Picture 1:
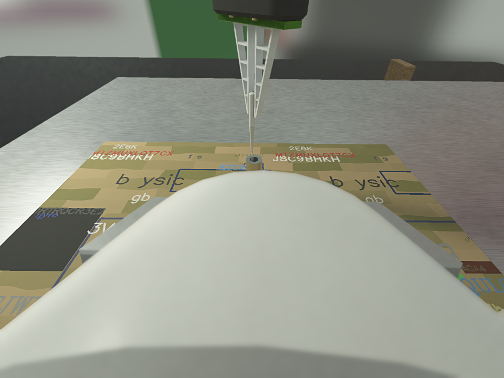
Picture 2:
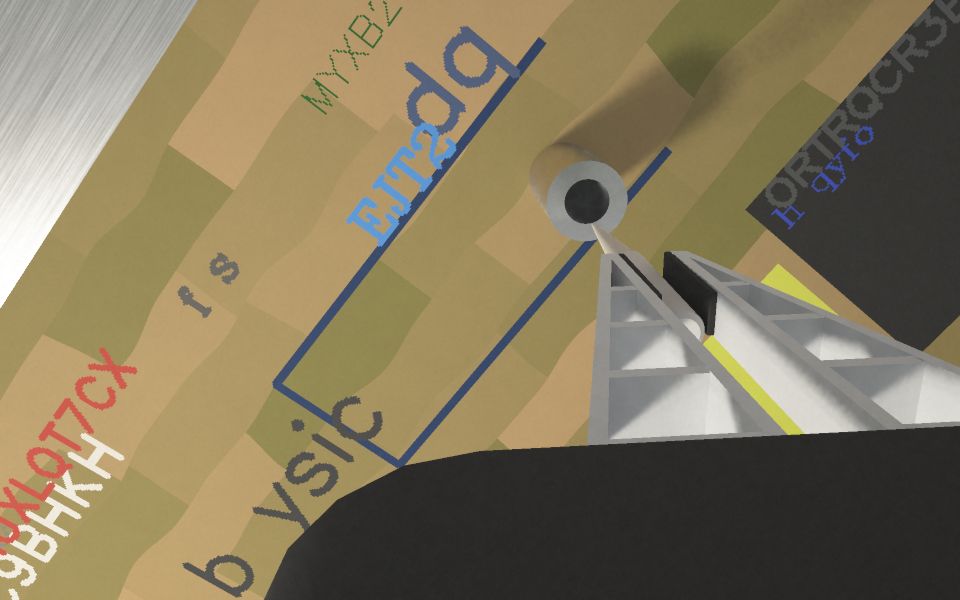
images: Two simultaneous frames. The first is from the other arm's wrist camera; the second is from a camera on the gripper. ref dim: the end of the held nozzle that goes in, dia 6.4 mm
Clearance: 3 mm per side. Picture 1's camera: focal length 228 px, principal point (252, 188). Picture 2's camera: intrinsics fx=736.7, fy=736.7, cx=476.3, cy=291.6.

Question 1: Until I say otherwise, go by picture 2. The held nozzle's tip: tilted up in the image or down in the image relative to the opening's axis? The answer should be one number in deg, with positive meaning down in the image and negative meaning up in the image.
0
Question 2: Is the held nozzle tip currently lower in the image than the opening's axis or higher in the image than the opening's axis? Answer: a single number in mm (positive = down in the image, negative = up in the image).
4
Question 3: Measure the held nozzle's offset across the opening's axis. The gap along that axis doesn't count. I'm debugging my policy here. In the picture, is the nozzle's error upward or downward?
Downward
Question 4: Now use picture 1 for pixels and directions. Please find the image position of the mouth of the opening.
(254, 159)
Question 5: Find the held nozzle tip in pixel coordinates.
(251, 154)
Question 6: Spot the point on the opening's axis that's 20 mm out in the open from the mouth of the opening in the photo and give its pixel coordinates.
(254, 146)
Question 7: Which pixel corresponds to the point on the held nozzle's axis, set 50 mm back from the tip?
(251, 118)
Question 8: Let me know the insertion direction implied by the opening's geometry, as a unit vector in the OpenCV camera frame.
[-0.01, 0.76, 0.65]
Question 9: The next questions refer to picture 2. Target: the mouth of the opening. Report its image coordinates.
(587, 201)
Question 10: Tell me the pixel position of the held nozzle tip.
(594, 225)
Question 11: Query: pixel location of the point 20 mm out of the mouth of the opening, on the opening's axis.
(602, 217)
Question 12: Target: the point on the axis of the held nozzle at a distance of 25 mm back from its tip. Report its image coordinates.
(613, 249)
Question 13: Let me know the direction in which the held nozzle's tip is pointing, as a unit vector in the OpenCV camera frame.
[-0.03, -0.31, 0.95]
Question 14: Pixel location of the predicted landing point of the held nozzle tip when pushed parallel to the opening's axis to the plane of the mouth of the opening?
(586, 216)
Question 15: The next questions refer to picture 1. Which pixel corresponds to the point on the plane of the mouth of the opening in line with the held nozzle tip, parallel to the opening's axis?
(251, 160)
